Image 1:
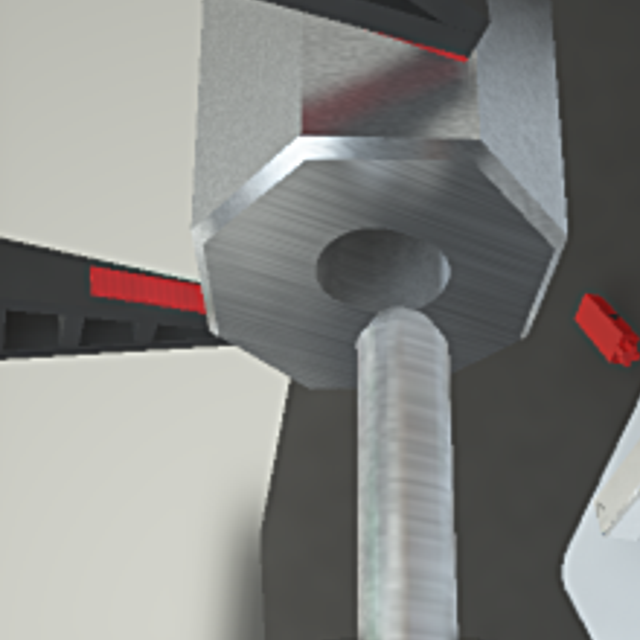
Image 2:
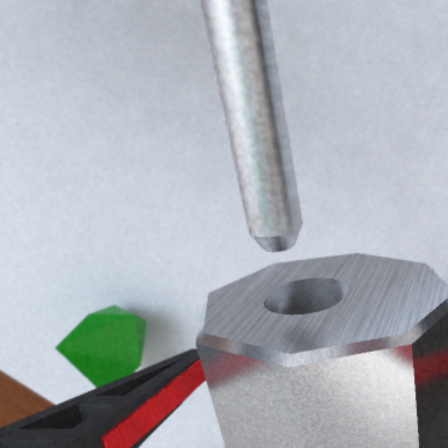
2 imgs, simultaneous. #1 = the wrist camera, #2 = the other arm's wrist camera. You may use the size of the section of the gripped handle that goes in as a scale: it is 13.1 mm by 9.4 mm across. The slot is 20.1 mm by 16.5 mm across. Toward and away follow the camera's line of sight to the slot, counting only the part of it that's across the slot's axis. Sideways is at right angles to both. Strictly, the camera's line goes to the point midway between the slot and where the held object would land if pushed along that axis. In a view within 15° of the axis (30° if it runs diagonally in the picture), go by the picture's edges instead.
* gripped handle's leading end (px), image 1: (402, 322)
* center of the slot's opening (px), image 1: (382, 273)
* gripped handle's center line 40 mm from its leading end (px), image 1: (407, 593)
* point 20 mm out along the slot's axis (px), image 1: (383, 395)
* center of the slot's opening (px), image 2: (307, 294)
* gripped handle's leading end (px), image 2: (279, 246)
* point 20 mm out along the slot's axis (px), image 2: (291, 203)
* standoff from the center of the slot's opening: 10.8 mm
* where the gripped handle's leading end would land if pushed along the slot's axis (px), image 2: (288, 293)
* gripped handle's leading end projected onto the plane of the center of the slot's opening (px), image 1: (401, 256)
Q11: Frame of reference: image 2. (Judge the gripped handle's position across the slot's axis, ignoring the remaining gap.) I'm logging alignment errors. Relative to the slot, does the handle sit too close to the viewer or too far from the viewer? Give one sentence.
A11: It sits too far from the viewer.
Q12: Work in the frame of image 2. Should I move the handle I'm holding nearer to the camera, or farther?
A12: I should move it nearer.
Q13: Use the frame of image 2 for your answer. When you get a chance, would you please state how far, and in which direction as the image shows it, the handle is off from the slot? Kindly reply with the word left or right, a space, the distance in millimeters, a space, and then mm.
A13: left 3.7 mm
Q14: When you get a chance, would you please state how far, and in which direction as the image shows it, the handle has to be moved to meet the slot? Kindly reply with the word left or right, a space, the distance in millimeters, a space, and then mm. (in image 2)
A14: right 3.7 mm
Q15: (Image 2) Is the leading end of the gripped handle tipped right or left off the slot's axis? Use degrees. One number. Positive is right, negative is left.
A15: 0
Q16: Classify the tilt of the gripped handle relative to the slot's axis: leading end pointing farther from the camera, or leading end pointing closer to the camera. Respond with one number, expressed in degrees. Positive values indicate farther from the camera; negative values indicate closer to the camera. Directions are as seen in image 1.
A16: 0
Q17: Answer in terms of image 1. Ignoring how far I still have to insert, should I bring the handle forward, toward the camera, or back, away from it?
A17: I should bring it back.
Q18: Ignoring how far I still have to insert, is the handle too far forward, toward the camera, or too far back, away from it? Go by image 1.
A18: It's too far forward.
